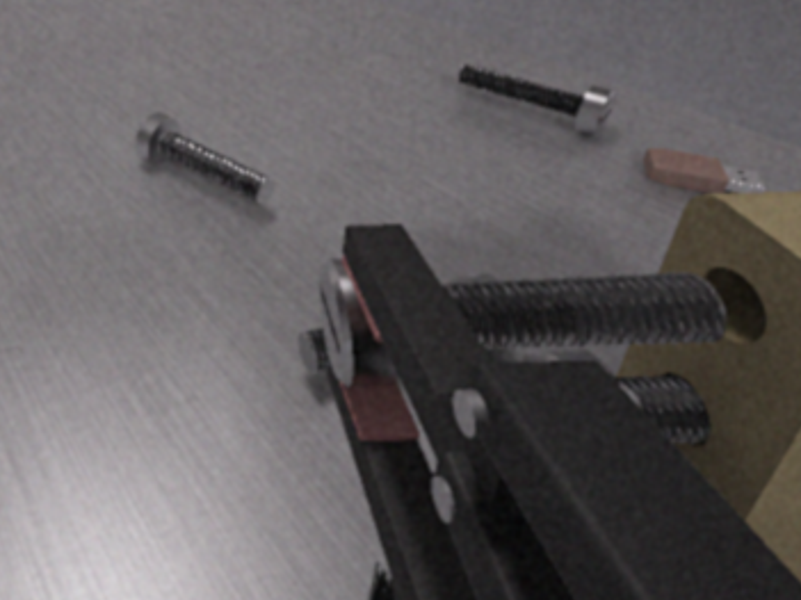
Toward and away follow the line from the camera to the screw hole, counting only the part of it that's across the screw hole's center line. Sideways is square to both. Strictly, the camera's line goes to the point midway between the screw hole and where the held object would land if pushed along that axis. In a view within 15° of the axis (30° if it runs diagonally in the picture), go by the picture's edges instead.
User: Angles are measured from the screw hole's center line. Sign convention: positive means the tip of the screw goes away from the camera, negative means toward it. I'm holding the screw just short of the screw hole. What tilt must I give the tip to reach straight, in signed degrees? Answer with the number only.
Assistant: 6
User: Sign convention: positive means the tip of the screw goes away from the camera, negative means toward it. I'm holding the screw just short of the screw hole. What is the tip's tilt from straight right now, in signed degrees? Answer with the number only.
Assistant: -6
